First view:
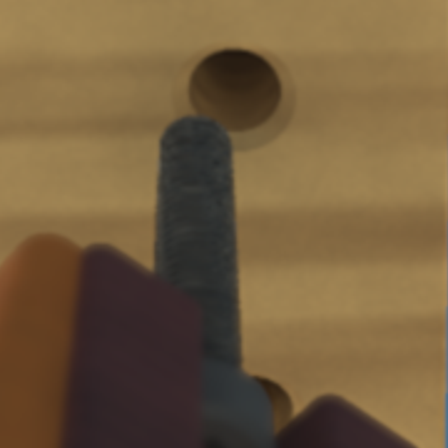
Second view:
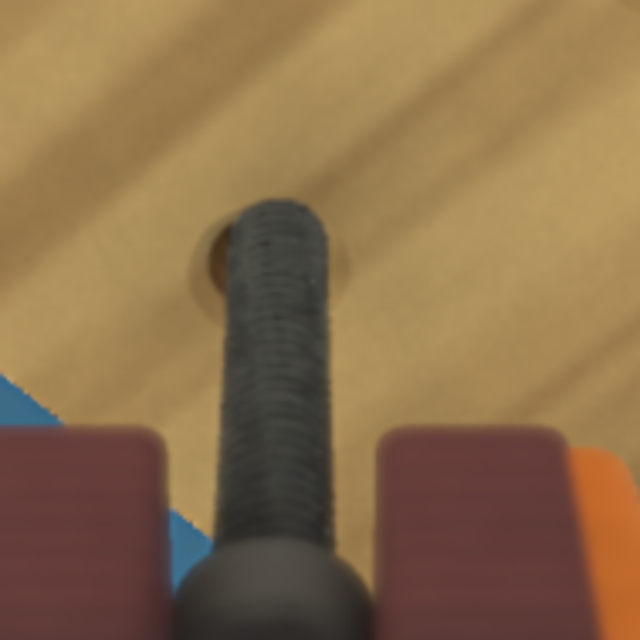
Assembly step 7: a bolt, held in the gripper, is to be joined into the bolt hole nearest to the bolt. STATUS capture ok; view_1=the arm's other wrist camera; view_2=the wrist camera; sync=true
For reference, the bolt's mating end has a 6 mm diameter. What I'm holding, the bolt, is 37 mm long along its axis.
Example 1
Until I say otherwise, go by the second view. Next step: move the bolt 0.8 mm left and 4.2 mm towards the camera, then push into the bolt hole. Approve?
Not yet. That move goes the wrong way. Tilt the bolt's tail end 4° right, pivoting on its leading end. Move the bolt 0.8 mm left and 4.2 mm away from the camera. Then slide it straight in.
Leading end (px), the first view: (195, 145)
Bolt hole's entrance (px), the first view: (234, 97)
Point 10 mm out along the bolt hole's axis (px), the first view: (229, 156)
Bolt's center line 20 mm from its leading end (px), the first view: (195, 293)
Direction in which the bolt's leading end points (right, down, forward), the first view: [0.01, -0.47, 0.88]
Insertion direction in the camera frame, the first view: [0.07, -0.43, 0.90]
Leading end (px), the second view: (278, 237)
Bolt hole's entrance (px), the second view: (269, 272)
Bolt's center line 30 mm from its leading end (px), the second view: (273, 575)
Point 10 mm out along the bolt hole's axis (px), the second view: (279, 366)
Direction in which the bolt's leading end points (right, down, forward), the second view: [0.01, -0.47, 0.88]
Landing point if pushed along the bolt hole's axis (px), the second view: (275, 214)
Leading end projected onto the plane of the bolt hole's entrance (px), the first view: (197, 129)
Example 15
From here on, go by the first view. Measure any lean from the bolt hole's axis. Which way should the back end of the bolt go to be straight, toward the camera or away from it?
Toward the camera, by 2°.
